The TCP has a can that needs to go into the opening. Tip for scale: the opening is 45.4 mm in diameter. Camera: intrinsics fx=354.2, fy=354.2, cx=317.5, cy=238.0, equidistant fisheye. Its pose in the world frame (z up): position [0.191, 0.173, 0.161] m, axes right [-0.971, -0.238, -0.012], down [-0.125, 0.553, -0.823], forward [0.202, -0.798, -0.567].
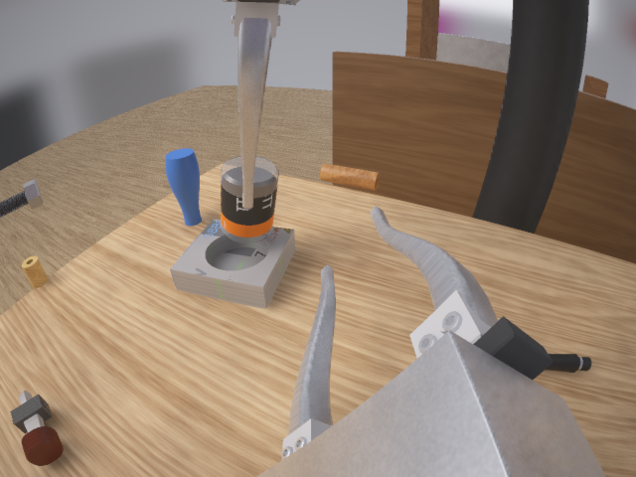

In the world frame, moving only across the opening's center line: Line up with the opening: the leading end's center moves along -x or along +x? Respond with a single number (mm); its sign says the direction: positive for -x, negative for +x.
-2.2
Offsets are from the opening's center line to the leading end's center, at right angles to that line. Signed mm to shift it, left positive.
9.1 mm
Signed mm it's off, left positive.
-9.1 mm
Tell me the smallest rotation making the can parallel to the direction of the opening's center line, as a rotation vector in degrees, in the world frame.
[5, 12, 0]
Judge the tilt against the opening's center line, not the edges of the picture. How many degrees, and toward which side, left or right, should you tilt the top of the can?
8 degrees, left
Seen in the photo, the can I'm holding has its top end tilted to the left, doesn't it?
No
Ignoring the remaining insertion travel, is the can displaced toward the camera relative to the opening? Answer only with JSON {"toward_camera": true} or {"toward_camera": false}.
{"toward_camera": false}
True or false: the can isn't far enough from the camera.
False
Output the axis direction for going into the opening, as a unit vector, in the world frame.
[0.00, 0.00, -1.00]
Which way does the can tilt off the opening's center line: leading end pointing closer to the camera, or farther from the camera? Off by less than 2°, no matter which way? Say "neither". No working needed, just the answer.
farther
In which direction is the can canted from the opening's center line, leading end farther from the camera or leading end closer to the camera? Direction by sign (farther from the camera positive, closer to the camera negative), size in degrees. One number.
10
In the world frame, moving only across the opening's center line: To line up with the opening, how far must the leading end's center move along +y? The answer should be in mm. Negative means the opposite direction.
14.9
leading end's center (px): (246, 227)
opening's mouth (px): (237, 249)
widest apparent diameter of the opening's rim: 65 px
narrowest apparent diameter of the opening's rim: 38 px
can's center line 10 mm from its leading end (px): (247, 216)
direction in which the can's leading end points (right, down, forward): [-0.17, 0.73, 0.66]
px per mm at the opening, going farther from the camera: 0.8
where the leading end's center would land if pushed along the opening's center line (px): (248, 238)
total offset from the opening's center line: 15.0 mm
